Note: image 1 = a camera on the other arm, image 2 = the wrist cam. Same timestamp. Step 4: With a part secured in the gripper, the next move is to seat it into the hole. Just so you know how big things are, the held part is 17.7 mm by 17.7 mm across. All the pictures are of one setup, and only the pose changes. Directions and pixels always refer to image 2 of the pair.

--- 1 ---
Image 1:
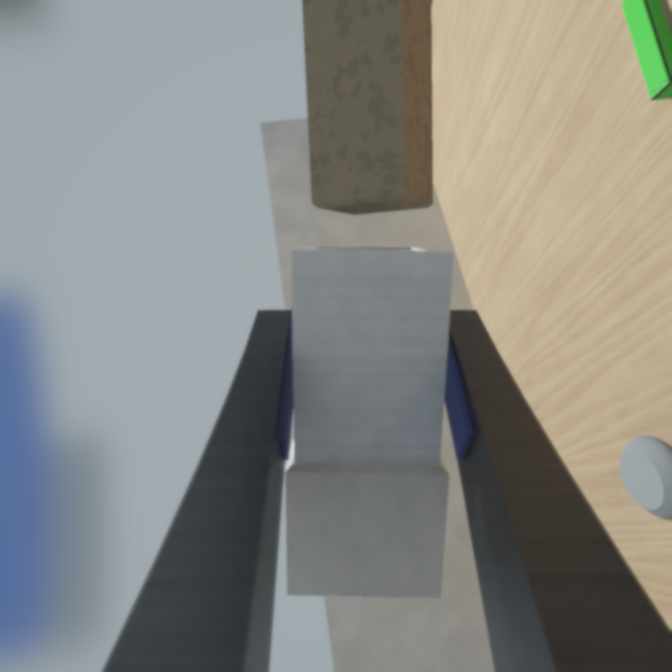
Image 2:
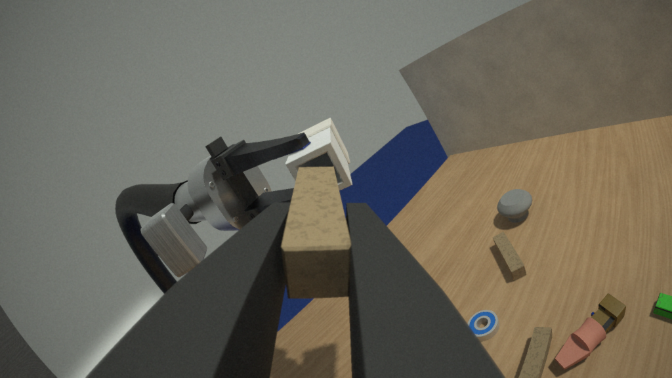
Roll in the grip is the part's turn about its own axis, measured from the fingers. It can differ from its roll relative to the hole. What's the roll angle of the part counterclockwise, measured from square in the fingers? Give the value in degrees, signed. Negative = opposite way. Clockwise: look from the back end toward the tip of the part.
0
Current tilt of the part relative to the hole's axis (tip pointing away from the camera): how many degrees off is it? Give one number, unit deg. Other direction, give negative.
4
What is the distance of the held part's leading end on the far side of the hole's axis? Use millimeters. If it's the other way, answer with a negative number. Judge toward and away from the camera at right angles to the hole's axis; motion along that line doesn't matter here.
1.8
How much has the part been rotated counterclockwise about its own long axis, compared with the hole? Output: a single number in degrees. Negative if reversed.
-26
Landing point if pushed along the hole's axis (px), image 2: [317, 177]

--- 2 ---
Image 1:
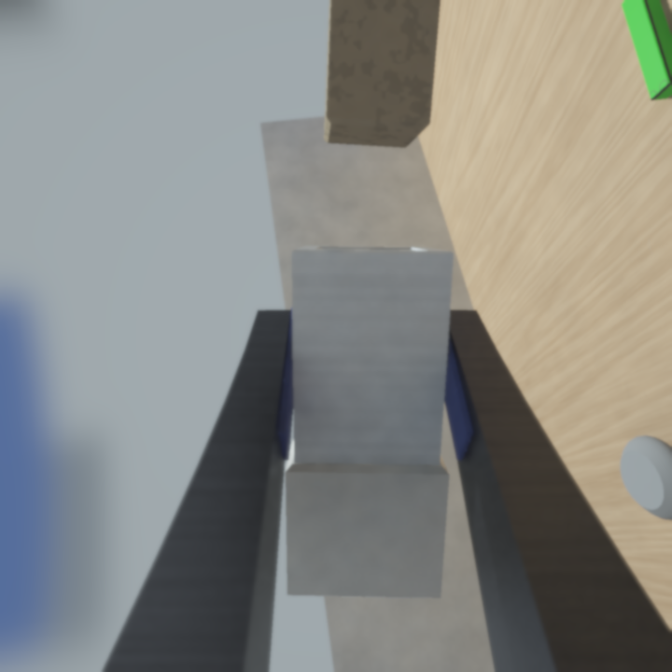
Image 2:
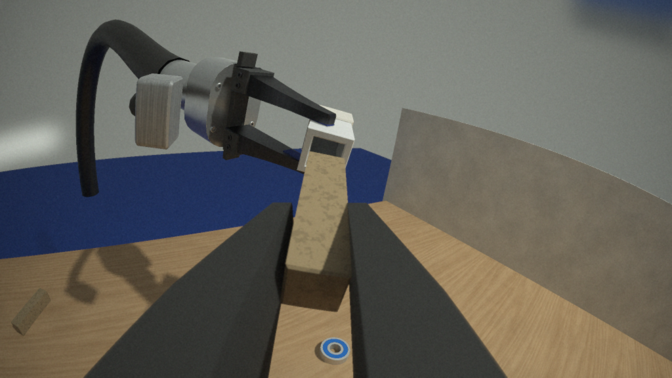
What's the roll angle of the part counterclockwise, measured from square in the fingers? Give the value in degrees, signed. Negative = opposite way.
-13
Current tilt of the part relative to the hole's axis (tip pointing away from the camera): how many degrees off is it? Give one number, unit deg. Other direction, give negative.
-2
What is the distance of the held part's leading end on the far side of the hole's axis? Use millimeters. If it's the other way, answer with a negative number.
0.2
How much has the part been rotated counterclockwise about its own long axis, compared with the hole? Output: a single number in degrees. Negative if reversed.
4
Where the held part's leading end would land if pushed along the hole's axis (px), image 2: [325, 155]

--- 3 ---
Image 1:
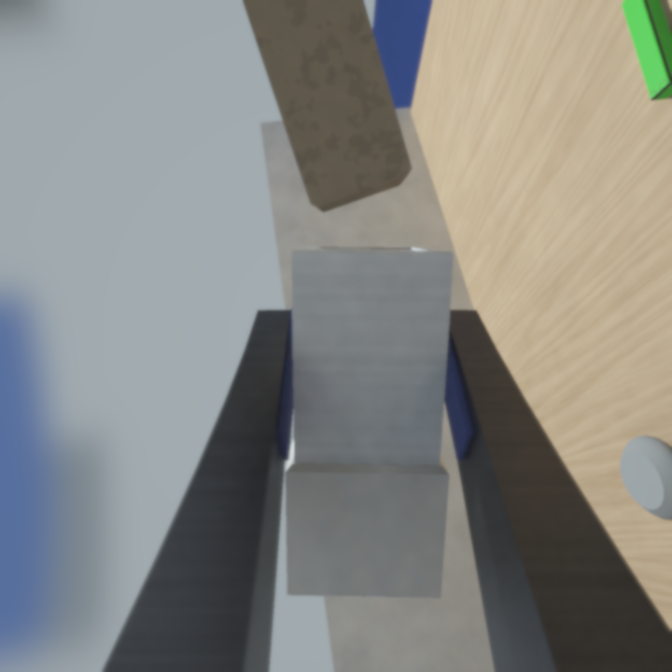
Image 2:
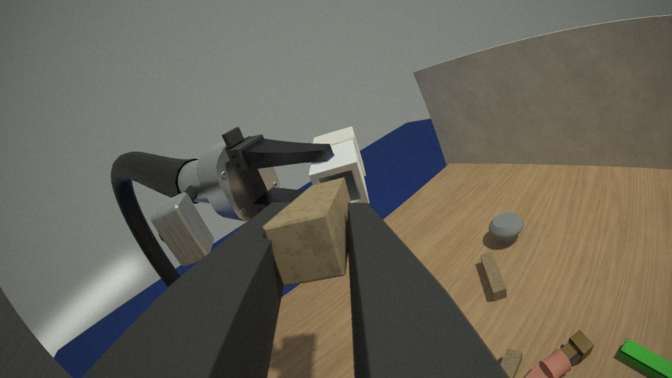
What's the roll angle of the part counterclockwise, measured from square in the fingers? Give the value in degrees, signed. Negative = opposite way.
15
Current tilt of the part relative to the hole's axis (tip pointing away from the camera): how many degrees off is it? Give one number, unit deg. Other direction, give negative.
19
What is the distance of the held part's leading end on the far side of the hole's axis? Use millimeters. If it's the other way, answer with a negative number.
-0.5
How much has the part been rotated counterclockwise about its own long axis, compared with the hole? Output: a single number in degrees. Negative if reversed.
-2
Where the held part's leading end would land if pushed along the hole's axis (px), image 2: [332, 188]
